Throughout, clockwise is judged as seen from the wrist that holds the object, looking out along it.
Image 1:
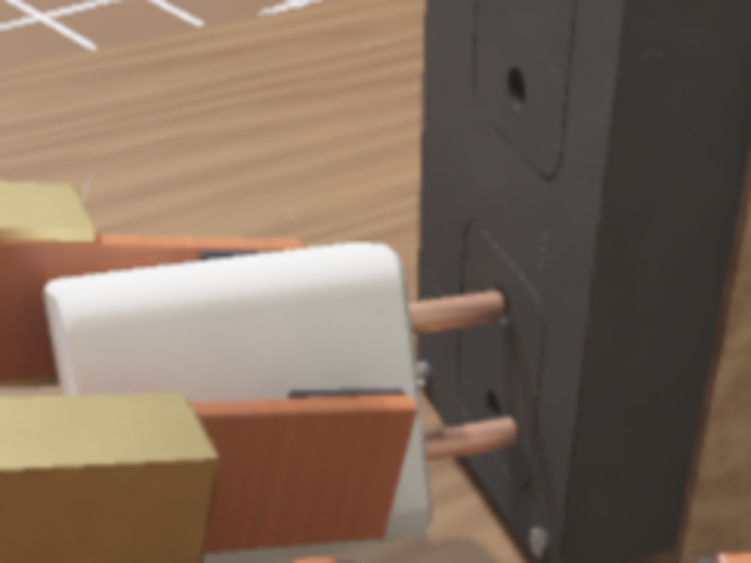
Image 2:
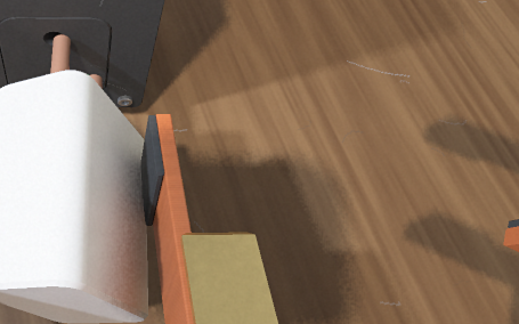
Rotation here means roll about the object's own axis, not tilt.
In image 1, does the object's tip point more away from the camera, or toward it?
Away
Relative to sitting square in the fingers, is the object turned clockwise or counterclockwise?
Counterclockwise
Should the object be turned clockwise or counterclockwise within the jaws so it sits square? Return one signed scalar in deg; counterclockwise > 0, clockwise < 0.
-27
